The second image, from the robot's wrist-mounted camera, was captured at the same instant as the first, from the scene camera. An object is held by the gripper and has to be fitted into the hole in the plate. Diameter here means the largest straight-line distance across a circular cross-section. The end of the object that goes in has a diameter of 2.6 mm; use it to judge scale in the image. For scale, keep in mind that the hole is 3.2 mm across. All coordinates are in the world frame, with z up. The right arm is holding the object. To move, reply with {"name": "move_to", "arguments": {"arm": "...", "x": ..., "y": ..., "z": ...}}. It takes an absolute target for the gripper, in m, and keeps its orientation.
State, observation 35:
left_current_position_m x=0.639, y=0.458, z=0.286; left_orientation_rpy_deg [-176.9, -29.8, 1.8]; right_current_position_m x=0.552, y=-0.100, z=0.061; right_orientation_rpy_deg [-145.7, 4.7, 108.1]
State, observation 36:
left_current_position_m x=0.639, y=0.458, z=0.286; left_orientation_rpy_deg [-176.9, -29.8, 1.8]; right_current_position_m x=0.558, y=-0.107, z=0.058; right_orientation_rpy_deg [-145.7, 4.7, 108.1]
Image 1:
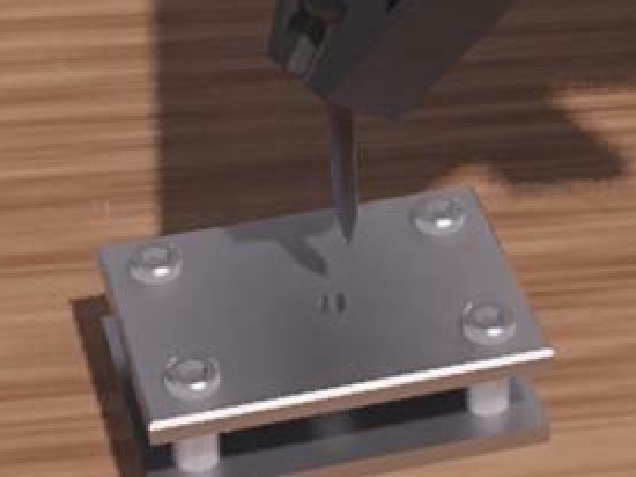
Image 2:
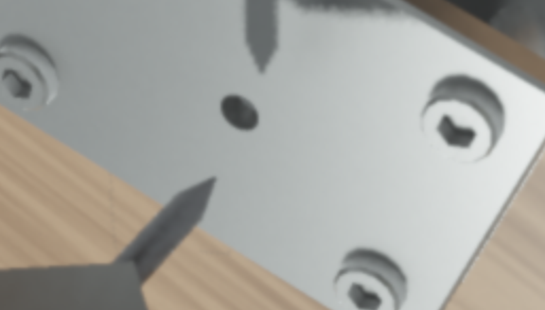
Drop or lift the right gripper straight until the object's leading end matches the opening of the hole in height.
{"name": "move_to", "arguments": {"arm": "right", "x": 0.558, "y": -0.107, "z": 0.051}}
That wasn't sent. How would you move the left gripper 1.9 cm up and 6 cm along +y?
{"name": "move_to", "arguments": {"arm": "left", "x": 0.639, "y": 0.518, "z": 0.305}}
